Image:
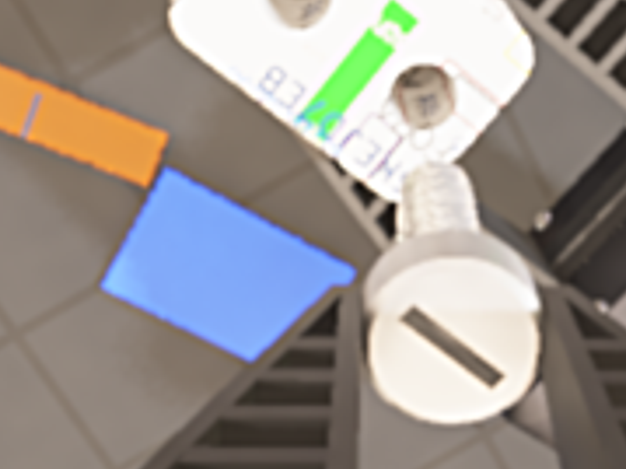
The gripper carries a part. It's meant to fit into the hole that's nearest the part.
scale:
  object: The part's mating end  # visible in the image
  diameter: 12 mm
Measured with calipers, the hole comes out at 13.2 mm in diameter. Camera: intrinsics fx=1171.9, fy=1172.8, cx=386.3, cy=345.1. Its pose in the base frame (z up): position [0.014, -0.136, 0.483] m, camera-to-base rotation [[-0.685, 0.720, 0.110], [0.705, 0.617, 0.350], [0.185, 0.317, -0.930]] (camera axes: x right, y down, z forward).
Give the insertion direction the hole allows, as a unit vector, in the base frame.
[-0.20, 0.00, -0.98]
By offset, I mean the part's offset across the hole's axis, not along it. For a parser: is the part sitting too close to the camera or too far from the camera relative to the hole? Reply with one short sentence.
It is too far from the camera.
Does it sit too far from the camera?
Yes.
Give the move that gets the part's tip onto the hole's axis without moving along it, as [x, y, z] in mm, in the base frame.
[-5.8, -5.8, 1.2]
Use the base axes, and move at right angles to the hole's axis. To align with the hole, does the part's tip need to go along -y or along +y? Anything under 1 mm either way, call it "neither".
-y
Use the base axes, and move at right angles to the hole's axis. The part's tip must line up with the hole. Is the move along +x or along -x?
-x
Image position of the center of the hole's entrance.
x=423, y=97
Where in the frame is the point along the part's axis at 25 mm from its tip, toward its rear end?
x=441, y=252
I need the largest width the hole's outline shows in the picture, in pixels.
73
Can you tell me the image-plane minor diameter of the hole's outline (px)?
70
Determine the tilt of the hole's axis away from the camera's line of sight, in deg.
16
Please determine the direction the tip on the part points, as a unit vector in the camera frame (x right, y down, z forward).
[-0.01, -0.46, 0.89]
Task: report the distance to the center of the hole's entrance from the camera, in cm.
21.8 cm
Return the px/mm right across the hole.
5.5
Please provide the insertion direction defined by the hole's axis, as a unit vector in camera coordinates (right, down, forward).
[-0.04, -0.46, 0.89]
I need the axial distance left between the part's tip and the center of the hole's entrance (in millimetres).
28
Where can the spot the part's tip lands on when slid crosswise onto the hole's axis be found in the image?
x=435, y=143
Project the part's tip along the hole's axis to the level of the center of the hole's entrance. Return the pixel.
x=422, y=141
